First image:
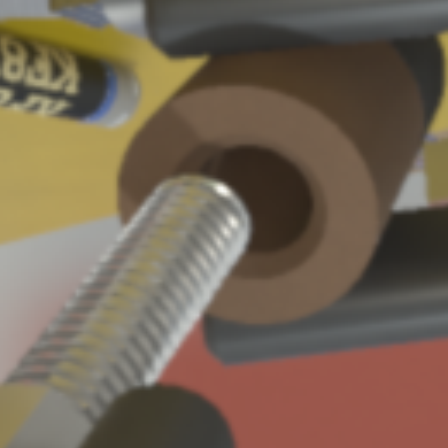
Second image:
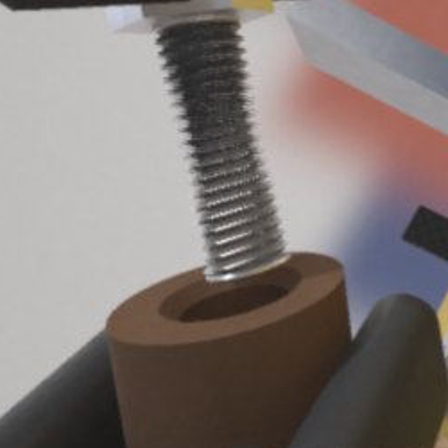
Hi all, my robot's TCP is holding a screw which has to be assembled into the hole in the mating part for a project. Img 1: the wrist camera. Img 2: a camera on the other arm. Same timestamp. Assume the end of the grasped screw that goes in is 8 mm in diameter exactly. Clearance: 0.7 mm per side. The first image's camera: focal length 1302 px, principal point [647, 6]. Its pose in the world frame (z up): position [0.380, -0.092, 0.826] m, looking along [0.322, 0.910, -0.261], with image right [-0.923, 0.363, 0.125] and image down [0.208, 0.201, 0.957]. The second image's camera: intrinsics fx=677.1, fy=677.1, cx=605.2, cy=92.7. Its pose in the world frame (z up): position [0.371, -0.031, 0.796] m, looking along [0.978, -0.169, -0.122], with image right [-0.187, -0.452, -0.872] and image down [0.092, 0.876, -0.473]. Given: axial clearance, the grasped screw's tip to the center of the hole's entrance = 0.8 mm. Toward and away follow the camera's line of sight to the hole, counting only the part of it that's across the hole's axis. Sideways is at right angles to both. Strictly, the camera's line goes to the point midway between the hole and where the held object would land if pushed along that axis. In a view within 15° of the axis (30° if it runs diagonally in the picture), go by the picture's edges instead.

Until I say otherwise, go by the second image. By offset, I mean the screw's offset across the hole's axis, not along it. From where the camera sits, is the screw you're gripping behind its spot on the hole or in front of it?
Behind
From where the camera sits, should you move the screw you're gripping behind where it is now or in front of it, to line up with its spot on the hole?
In front
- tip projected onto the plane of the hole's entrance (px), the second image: [250, 277]
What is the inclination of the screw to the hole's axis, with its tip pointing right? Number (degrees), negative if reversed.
3
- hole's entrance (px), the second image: [233, 291]
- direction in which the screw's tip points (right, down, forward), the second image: [0.19, 0.98, 0.04]
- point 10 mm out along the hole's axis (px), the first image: [202, 272]
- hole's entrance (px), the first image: [247, 208]
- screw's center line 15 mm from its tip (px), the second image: [219, 126]
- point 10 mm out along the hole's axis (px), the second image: [219, 192]
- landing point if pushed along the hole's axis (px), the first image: [206, 212]
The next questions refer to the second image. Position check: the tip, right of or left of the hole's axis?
right
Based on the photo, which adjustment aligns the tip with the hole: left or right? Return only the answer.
left
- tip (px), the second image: [249, 270]
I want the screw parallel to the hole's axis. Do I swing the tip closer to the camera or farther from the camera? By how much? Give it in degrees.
9 deg farther
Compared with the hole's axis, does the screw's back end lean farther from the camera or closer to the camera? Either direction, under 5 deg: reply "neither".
farther
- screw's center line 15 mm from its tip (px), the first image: [108, 345]
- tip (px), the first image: [202, 216]
